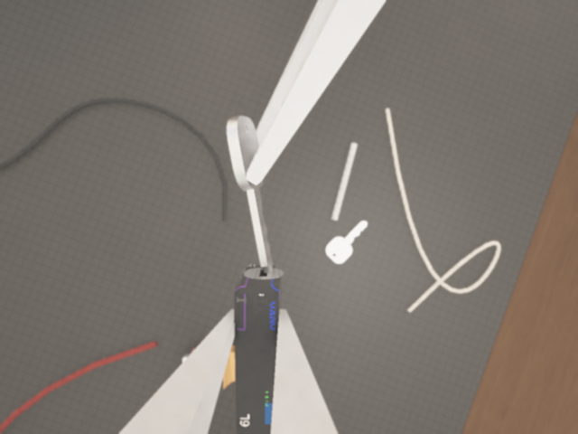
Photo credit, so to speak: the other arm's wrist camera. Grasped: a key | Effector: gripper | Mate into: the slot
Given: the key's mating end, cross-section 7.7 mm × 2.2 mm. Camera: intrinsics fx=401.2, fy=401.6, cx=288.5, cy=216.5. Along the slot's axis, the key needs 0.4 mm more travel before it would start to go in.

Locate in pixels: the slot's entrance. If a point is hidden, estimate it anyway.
(263,273)

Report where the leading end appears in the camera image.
(268,271)

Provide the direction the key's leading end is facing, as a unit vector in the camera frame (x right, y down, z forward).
[0.17, 0.98, 0.14]

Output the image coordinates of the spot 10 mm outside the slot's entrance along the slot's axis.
(263,244)

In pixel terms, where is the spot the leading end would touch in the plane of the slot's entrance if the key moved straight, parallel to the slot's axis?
(268,272)

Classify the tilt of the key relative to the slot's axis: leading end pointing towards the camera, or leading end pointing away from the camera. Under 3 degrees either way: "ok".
ok

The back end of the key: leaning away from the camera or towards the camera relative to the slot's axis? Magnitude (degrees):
away, 1 degree

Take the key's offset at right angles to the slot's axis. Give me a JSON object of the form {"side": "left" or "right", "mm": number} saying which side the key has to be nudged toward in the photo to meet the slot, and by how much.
{"side": "left", "mm": 2}

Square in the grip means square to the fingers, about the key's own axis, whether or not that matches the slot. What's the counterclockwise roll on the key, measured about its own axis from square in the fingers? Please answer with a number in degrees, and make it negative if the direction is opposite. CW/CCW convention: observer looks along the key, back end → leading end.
-23

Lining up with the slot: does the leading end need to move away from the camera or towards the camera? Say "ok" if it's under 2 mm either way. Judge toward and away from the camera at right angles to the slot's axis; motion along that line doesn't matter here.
ok
